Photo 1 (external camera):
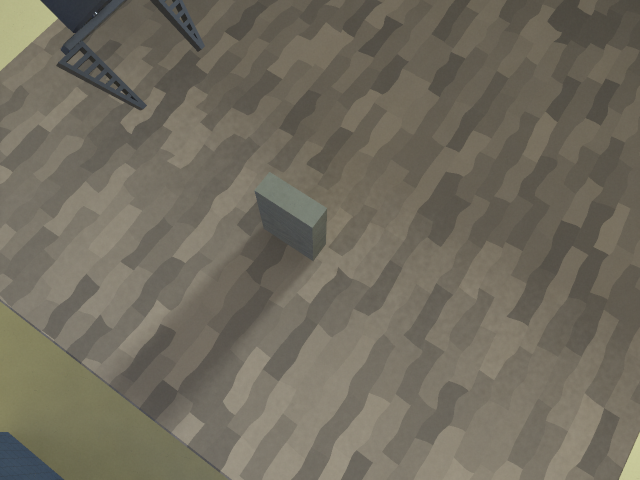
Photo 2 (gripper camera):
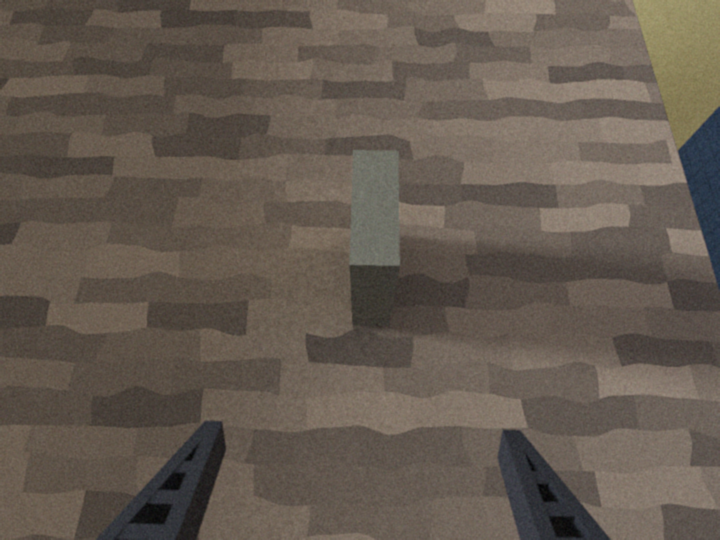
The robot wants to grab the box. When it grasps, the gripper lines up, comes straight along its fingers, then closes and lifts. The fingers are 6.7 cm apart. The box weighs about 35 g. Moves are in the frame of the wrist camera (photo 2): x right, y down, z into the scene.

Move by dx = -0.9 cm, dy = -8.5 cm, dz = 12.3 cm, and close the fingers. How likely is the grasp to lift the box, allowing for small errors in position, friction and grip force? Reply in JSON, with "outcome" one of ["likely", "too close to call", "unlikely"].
{"outcome": "too close to call"}

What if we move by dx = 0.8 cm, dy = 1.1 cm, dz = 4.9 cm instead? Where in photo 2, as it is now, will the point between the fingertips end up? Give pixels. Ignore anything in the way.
(385, 422)

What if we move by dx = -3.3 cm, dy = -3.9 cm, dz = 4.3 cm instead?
(260, 277)

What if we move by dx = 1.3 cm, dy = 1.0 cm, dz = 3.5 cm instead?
(402, 432)
